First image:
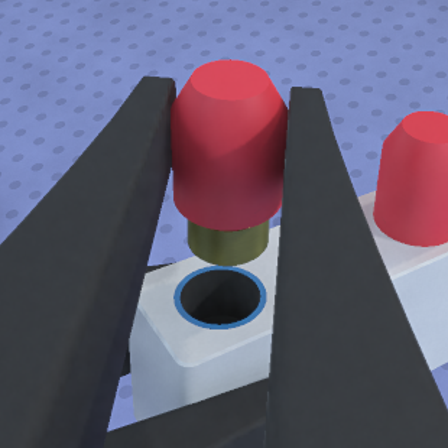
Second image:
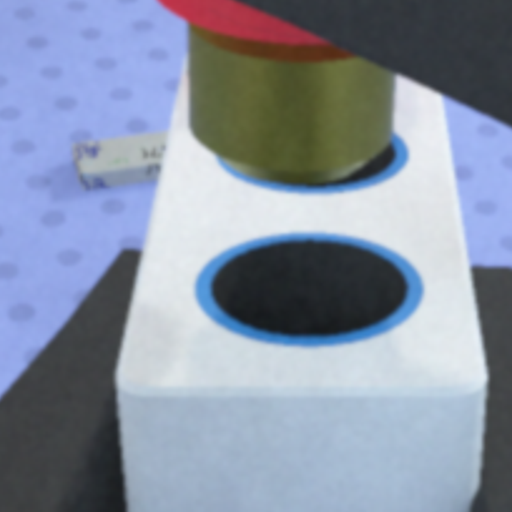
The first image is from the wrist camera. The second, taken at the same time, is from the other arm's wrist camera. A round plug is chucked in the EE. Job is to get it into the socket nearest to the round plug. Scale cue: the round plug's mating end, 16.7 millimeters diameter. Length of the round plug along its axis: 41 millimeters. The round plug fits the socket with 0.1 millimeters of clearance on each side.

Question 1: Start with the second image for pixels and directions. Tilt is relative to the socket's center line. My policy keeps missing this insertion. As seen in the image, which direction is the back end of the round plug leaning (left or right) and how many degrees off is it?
Right, 2 degrees
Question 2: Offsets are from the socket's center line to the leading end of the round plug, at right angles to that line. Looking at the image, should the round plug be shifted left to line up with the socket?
No
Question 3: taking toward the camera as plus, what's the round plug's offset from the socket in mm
-2 mm
